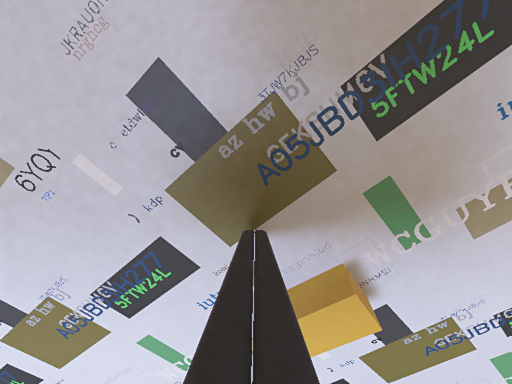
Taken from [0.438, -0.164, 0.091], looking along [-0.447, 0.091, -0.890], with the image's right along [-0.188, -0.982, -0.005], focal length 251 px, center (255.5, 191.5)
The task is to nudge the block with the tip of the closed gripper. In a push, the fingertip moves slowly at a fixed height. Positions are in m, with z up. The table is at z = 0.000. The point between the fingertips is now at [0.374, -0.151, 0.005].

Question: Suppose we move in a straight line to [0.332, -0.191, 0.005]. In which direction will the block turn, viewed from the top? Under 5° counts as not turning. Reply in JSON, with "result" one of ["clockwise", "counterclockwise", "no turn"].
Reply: {"result": "clockwise"}

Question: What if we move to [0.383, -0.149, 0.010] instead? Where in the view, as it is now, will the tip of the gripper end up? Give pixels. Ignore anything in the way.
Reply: [246, 227]
